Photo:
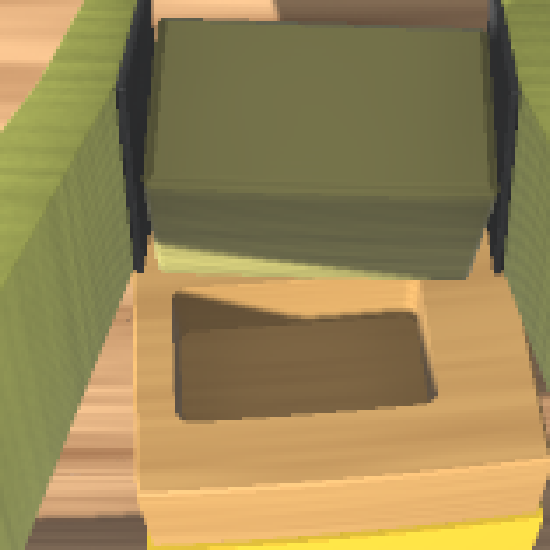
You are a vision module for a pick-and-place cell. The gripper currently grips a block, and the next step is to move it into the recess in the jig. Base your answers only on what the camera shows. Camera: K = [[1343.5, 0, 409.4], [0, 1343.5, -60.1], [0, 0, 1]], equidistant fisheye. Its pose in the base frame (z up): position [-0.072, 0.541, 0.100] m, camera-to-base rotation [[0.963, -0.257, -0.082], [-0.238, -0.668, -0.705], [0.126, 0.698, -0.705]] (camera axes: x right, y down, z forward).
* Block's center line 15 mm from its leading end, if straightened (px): (312, 108)

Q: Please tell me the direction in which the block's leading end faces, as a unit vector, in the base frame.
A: [-0.31, -0.94, -0.16]

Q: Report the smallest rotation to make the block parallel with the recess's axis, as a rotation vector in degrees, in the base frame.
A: [-9, 3, 2]
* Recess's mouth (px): (301, 345)
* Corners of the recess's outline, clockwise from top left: (170, 288), (419, 270), (440, 402), (175, 423)

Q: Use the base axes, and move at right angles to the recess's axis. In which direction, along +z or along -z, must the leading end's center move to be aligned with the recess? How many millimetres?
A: -z, 5 mm
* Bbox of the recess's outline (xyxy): [170, 270, 440, 423]

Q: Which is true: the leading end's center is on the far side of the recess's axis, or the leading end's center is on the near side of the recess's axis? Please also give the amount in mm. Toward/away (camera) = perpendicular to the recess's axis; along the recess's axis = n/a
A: Near side, 5 mm

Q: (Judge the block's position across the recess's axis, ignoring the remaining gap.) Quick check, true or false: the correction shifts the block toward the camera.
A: False

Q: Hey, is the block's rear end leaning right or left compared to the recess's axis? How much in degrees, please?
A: Right, 2 degrees

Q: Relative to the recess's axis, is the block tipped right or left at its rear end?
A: Right
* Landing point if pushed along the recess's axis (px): (320, 377)

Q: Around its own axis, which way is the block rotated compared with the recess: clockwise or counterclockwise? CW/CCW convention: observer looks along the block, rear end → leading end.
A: Clockwise

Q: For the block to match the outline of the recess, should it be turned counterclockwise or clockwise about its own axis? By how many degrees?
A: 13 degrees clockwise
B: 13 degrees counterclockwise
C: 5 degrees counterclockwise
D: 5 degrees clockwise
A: C

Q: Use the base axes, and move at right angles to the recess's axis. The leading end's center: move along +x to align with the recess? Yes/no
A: No
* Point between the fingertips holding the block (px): (320, 75)
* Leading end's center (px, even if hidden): (314, 201)

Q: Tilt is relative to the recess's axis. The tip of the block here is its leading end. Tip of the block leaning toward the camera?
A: No

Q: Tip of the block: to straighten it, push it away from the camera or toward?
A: Toward
